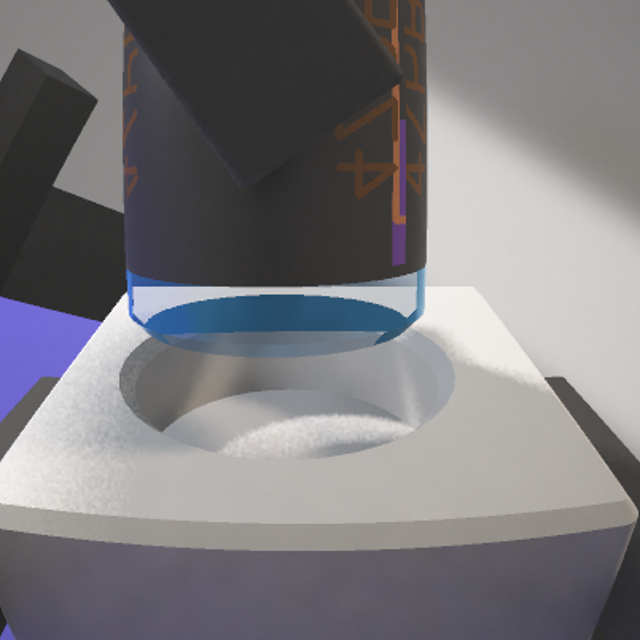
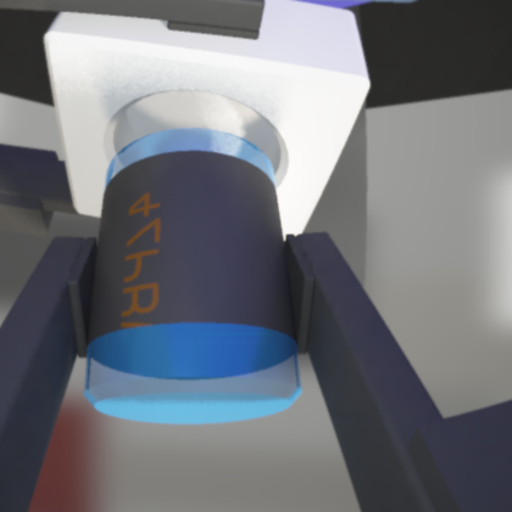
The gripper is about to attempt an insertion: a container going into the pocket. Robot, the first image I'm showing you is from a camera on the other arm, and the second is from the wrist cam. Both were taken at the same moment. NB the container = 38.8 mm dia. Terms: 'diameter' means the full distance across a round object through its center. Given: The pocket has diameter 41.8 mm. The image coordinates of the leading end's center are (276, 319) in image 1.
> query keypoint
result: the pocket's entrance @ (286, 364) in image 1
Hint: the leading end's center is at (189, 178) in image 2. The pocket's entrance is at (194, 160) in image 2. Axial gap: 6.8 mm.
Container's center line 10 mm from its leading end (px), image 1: (275, 244)
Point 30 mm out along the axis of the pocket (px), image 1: (285, 142)
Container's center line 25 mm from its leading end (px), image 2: (191, 276)
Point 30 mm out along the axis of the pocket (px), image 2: (175, 270)
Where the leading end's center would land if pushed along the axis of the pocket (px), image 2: (193, 156)
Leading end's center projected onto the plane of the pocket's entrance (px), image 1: (277, 365)
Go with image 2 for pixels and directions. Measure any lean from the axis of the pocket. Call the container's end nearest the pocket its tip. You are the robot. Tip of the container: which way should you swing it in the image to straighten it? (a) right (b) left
a
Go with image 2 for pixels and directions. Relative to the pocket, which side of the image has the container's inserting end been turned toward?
Left
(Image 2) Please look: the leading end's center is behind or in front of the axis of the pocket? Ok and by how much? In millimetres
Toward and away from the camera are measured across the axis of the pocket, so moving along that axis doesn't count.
In front, 1.3 mm
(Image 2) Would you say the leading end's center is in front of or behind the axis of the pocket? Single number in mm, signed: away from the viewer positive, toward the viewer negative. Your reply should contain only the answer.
-1.3
